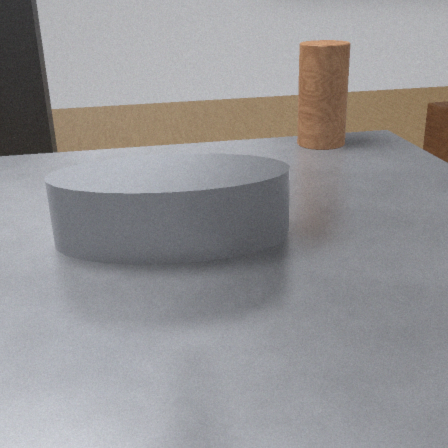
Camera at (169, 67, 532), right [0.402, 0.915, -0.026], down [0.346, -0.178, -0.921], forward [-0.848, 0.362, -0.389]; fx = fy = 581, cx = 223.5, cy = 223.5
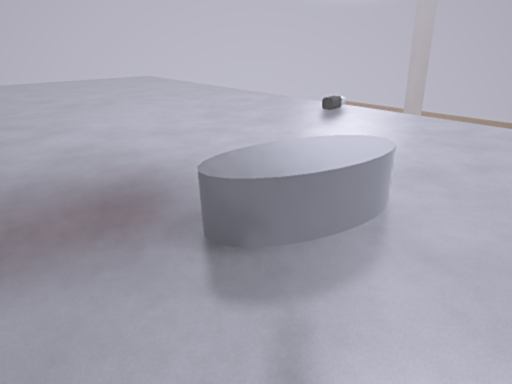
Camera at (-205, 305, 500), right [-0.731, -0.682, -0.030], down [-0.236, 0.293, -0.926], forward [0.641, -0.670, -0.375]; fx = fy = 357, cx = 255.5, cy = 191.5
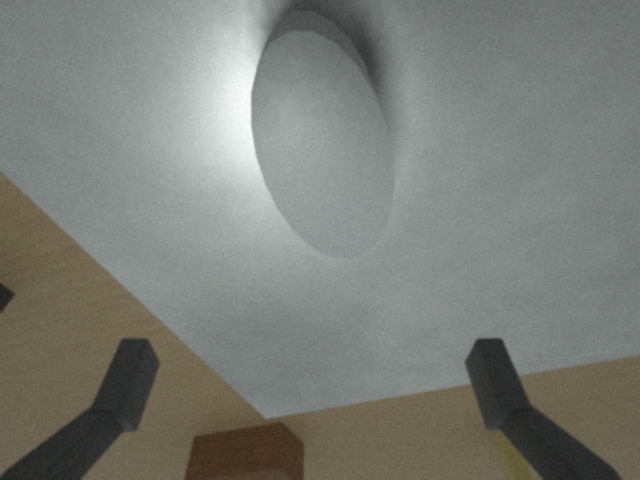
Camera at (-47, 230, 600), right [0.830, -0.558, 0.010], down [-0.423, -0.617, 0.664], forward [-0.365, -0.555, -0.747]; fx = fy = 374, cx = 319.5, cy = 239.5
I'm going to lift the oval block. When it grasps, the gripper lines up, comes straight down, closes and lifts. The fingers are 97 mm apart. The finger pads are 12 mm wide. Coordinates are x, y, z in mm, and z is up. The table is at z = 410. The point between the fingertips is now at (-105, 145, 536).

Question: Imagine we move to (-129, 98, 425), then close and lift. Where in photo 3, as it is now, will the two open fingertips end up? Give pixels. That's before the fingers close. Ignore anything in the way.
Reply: (247, 240) and (402, 240)

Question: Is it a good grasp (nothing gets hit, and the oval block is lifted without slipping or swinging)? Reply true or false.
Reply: false

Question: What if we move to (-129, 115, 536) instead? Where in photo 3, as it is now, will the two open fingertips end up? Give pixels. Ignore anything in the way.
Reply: (177, 407) and (434, 406)

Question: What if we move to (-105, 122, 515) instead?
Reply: (221, 331) and (473, 331)
